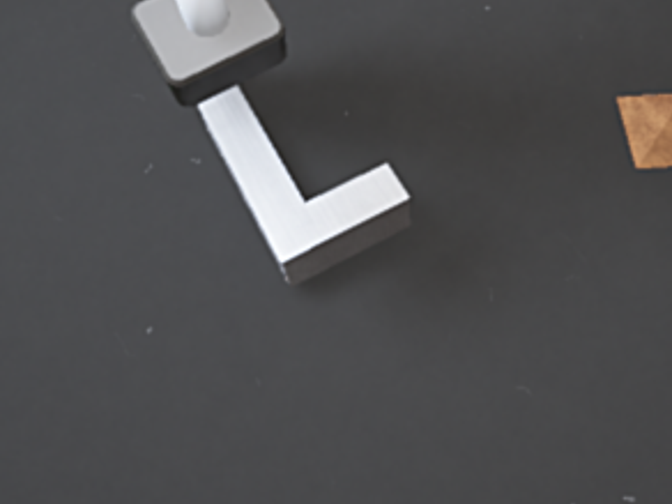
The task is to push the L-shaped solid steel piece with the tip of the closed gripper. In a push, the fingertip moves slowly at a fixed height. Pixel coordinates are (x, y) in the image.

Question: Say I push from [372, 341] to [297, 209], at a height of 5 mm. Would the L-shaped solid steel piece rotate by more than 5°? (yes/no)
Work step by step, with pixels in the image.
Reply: In the image, it goes mostly up.
The center of mass is at [288, 189]. Projected to the push's height, it's at [291, 197].
The push's line passes through the center of mass.
Pushing up, through the center of mass, slides it with almost no turn.
Answer: no
